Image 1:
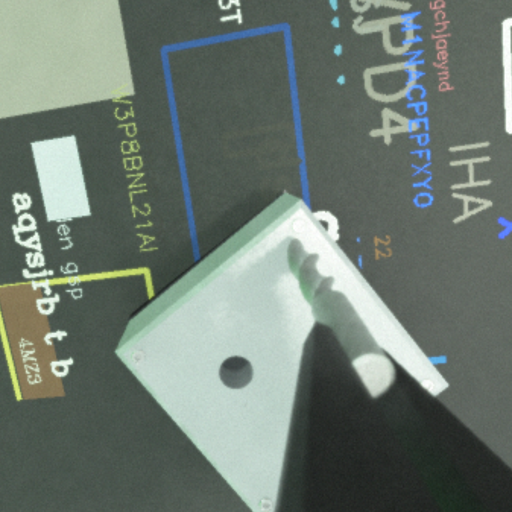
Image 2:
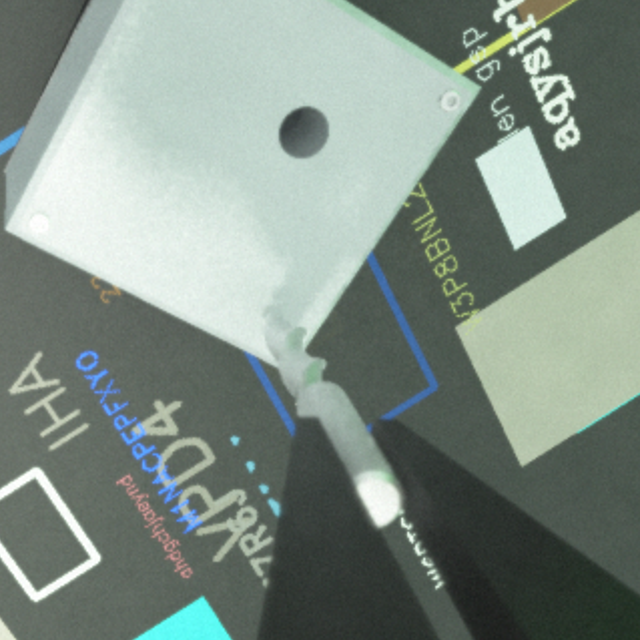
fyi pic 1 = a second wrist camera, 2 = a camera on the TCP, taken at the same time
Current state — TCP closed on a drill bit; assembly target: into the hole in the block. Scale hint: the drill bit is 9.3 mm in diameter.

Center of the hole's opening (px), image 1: [236, 372]
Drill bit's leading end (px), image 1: [298, 251]
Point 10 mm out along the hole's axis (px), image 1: [237, 381]
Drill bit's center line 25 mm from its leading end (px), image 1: [311, 275]
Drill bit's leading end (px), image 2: [281, 327]
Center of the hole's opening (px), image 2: [304, 132]
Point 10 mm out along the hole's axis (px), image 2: [315, 143]
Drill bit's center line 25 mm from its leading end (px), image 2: [298, 360]
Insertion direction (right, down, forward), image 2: [-0.08, -0.47, 0.88]
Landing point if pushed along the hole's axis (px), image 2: [276, 319]
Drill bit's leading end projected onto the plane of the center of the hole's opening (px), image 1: [296, 250]

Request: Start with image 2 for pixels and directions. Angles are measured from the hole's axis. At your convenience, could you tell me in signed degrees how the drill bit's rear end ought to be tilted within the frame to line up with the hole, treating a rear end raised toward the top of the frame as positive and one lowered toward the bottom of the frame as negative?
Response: -7°

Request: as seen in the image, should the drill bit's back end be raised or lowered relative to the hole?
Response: it should be lowered.

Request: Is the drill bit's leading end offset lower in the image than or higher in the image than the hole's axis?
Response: Lower

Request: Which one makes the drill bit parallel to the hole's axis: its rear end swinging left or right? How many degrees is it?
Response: 5° right

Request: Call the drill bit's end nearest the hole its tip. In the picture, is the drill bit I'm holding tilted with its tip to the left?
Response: No
